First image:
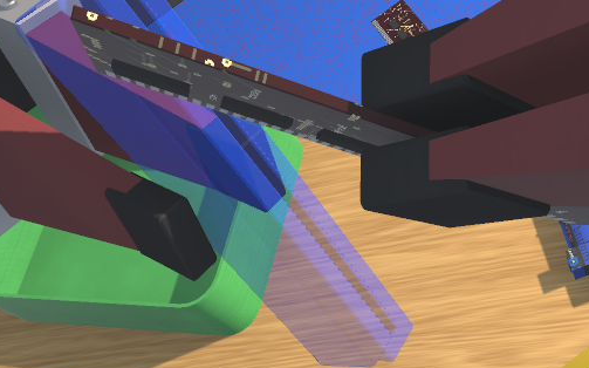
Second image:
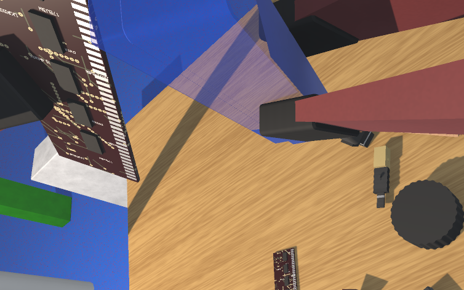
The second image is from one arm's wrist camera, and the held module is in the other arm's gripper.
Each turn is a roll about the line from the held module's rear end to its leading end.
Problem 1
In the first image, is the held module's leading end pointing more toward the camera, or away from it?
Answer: away
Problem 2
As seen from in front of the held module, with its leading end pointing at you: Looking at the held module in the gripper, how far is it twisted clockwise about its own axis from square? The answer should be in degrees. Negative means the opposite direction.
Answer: -12
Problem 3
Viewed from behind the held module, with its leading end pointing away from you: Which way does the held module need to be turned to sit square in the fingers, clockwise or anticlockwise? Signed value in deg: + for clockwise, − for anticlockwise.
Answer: -12
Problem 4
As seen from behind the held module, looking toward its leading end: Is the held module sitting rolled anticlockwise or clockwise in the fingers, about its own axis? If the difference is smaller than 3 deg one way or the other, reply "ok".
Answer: clockwise
